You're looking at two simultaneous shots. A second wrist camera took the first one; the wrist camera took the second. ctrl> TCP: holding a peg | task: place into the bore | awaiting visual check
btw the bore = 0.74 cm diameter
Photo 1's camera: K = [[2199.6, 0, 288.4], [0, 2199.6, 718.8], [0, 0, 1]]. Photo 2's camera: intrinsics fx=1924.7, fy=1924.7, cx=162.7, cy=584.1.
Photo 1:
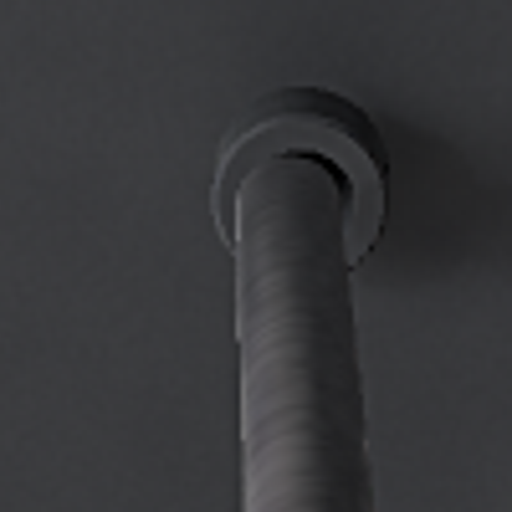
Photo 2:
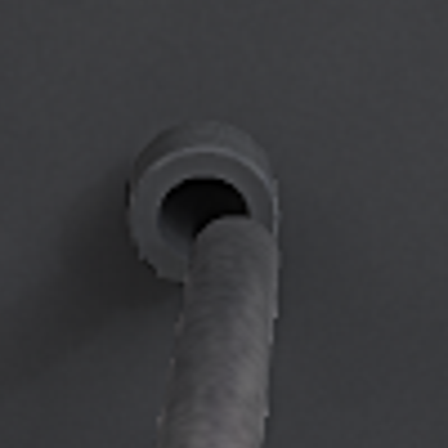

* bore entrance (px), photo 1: (300, 203)
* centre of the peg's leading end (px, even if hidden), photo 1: (287, 200)
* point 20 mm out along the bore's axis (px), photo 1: (299, 321)
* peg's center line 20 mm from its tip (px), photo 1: (298, 348)
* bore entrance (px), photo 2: (203, 220)
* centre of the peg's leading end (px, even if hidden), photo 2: (236, 254)
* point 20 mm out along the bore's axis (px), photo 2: (210, 329)
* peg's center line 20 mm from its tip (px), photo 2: (220, 367)
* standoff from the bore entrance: 5.6 mm
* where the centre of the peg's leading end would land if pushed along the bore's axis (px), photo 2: (233, 226)
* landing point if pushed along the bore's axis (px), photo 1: (288, 170)

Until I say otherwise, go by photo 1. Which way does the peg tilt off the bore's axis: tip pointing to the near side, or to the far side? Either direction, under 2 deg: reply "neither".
near side

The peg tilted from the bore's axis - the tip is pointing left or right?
left

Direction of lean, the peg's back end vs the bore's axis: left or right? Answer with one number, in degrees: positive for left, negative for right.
-2

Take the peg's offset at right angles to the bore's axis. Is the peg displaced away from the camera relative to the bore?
No

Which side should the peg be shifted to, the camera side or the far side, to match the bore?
The far side, 2.3 mm.

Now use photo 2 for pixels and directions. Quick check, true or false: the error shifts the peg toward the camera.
False

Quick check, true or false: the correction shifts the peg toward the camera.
True
